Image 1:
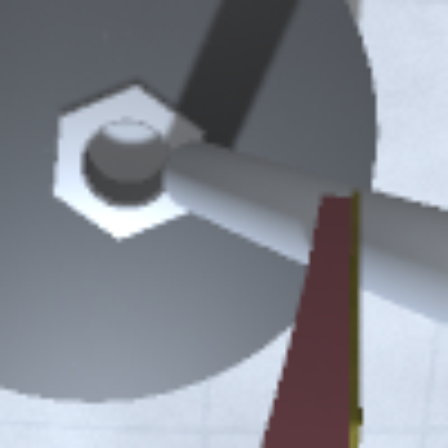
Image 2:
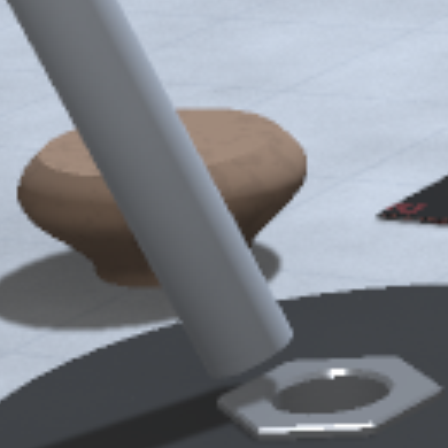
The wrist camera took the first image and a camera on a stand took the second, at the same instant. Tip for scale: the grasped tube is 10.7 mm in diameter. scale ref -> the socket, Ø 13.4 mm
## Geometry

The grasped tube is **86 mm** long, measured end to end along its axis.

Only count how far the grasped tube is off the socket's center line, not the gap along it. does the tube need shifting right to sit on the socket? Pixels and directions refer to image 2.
yes
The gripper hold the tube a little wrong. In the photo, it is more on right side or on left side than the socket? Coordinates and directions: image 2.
Left side
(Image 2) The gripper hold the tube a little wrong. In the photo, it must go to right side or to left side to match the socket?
Right side
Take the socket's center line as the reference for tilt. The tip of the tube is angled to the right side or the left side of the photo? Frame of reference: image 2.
It is angled to the right side.
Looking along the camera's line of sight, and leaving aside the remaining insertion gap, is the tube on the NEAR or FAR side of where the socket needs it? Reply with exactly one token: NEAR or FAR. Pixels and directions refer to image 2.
FAR
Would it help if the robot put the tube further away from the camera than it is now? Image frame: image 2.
No
